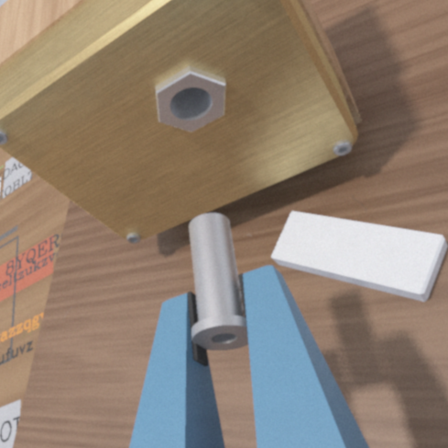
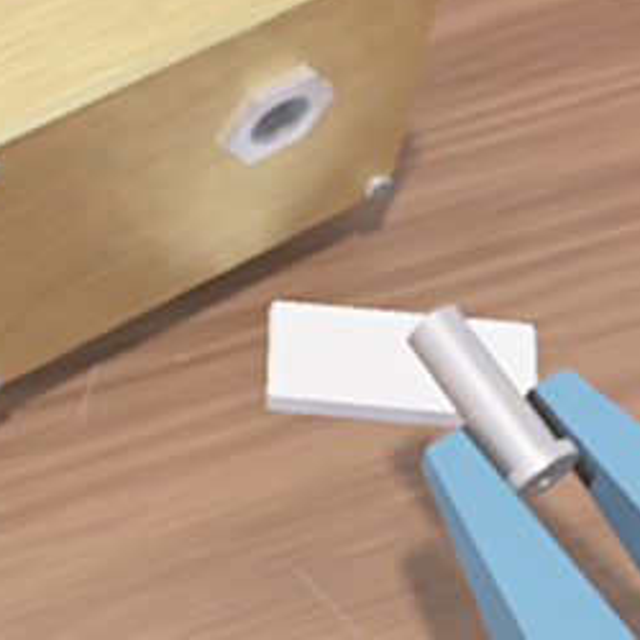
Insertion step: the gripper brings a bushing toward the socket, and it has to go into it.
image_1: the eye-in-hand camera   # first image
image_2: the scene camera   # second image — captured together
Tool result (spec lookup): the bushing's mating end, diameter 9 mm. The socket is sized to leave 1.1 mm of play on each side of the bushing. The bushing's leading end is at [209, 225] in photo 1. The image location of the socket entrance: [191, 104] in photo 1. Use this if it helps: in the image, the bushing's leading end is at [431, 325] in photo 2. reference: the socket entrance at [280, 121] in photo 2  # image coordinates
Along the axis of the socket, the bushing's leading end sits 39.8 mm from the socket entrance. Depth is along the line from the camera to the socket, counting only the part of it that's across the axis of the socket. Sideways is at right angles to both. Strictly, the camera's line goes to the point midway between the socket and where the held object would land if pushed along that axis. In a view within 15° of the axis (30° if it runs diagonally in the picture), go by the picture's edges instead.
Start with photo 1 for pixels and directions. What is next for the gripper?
It's lined up and straight, so slide it straight in.
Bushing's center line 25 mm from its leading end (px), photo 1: [222, 329]
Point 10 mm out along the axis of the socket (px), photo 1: [194, 130]
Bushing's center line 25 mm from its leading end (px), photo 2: [536, 467]
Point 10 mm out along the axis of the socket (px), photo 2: [315, 170]
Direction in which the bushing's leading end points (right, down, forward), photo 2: [-0.51, -0.68, 0.53]
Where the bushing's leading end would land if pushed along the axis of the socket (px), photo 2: [282, 121]
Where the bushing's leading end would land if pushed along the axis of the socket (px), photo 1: [193, 104]
